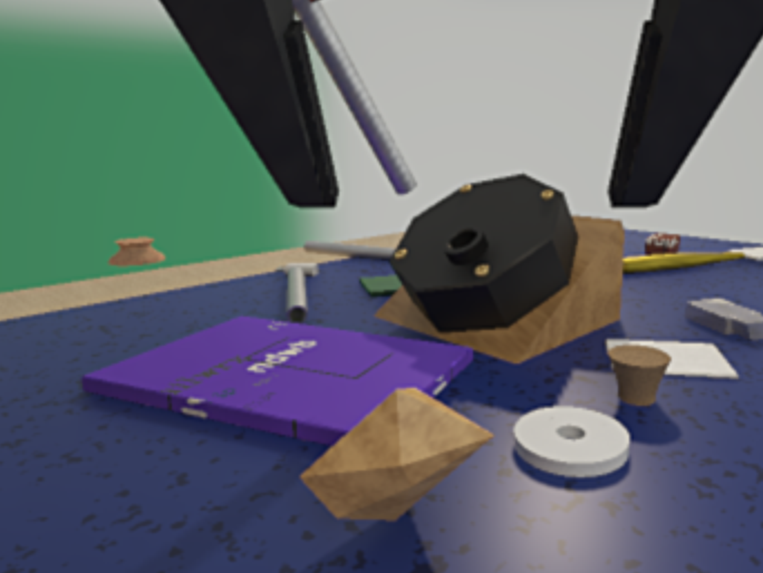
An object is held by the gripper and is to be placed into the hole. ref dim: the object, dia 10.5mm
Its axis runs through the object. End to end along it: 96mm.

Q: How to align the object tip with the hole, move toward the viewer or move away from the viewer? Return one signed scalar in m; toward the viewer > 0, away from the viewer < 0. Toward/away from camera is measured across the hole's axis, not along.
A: 0.0077
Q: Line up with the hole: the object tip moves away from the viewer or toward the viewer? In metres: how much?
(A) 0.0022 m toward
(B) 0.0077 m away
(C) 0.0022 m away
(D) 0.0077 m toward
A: D
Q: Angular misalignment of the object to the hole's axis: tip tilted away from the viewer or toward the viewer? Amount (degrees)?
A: 0 degrees
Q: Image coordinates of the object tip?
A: (406, 188)
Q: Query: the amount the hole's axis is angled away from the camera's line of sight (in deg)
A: 59 degrees
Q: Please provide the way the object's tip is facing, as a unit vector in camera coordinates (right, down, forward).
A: [0.38, 0.75, 0.54]
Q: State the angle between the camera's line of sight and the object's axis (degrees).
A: 66 degrees
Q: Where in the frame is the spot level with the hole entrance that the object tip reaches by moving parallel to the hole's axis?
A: (435, 243)
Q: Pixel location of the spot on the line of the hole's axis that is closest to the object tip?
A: (434, 182)
